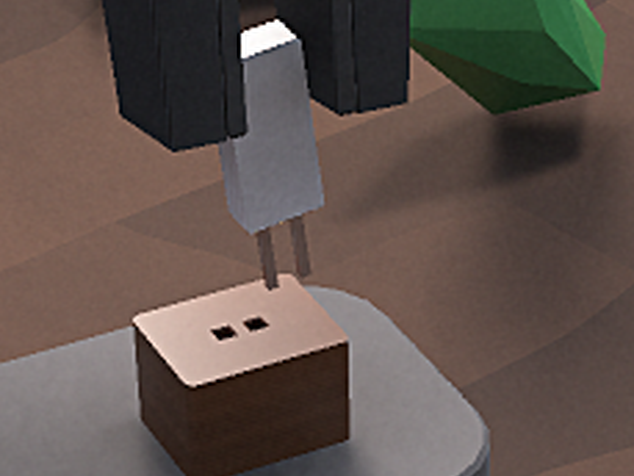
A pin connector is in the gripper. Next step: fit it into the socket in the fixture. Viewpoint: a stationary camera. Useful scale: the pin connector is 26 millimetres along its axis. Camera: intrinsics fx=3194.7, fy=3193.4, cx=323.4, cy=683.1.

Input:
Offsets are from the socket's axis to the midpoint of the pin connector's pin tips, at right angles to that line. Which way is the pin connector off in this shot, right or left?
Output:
It's off to the right.
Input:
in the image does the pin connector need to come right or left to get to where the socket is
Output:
left
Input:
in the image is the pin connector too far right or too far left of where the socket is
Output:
too far right
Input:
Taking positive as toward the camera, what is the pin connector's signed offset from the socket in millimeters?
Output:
+8.5 mm
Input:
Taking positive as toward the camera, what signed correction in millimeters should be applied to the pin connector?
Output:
-8.5 mm
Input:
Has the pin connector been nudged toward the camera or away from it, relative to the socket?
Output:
Toward it
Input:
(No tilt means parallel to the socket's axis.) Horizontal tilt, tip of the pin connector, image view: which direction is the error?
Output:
Right
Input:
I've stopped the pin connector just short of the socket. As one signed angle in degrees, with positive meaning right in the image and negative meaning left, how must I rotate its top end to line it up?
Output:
6°
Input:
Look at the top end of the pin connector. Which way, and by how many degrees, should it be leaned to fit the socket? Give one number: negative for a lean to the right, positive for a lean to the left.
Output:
-6°
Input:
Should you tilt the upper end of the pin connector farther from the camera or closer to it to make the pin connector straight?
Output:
farther
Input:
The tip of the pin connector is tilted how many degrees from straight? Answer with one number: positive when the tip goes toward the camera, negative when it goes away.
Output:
-3°
